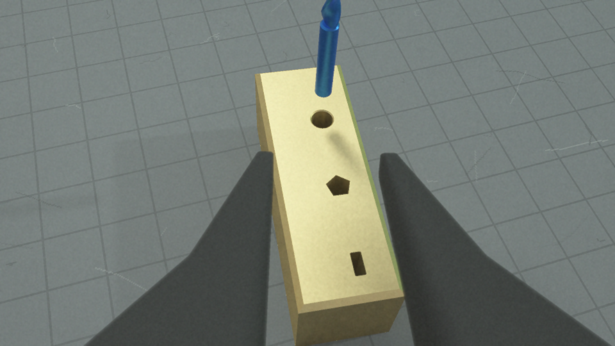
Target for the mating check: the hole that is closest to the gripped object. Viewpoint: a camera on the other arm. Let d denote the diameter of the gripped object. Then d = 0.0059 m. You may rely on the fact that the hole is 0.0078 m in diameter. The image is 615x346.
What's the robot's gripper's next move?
It's lined up and straight, so slide it straight in.
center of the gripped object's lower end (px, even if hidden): (323,92)
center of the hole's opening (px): (322,118)
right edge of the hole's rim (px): (332,120)
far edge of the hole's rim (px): (322,110)
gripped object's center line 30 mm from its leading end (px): (329,25)
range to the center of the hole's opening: 21.7 cm
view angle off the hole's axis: 38°
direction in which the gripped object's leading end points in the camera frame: [-0.04, 0.54, 0.84]
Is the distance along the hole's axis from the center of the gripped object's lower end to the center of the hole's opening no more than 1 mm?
no
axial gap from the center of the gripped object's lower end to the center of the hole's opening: 14.3 mm
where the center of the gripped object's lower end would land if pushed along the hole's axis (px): (320,118)
